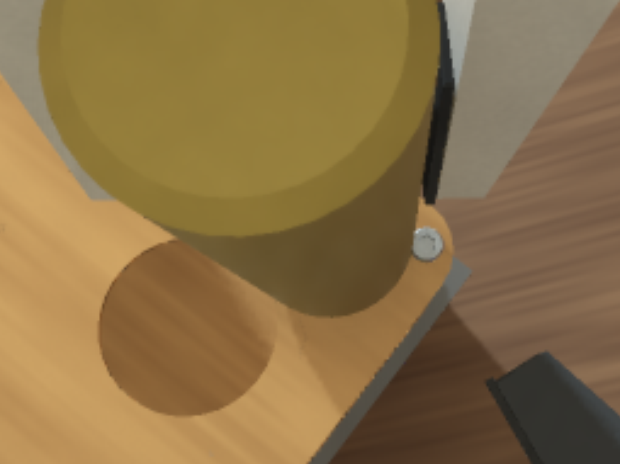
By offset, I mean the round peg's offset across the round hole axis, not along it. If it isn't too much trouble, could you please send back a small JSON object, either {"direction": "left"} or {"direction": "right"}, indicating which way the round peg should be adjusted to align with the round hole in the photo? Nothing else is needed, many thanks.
{"direction": "left"}
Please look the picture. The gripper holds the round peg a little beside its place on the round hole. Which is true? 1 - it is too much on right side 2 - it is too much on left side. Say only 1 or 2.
1
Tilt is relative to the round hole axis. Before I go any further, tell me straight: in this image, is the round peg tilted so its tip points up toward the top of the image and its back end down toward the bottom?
Yes
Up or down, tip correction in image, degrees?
Down 3.8°
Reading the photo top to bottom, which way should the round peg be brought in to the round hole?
Toward the bottom
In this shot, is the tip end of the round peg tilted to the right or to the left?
It's tilted to the right.
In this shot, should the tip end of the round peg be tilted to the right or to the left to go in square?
It should be tilted to the left.
